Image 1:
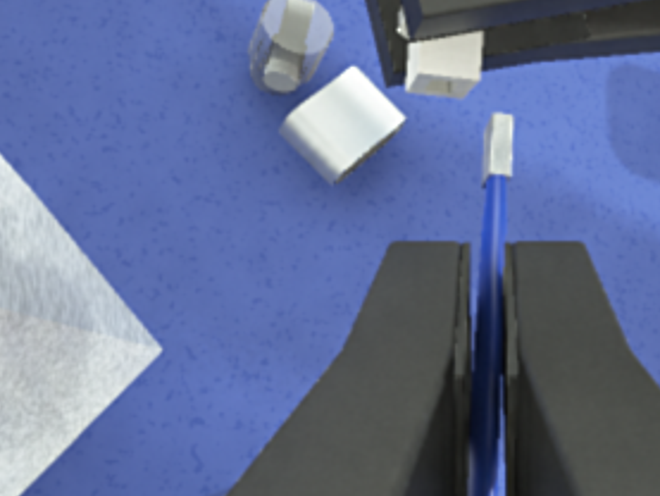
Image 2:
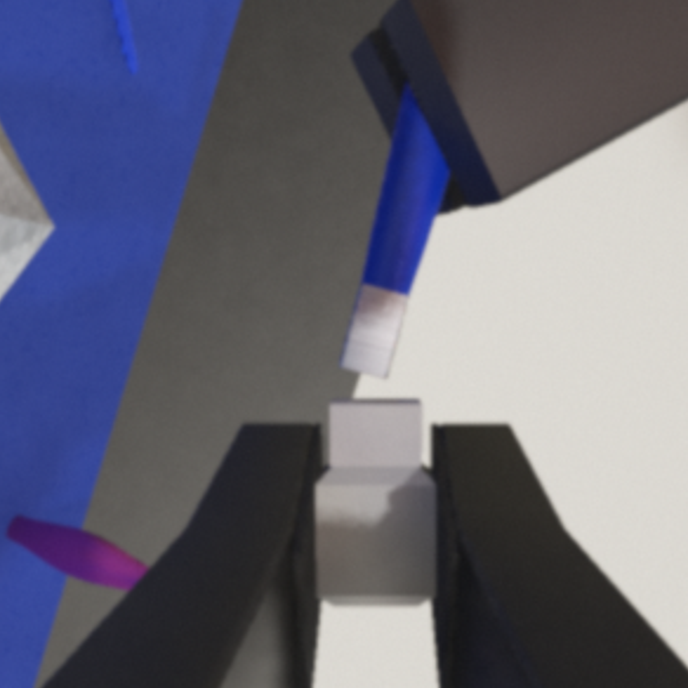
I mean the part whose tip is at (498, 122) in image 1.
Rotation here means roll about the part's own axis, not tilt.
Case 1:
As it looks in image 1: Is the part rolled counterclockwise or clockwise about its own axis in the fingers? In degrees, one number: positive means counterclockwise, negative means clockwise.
-13

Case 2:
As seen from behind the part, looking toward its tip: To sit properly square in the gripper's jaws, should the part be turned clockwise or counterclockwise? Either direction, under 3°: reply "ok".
counterclockwise
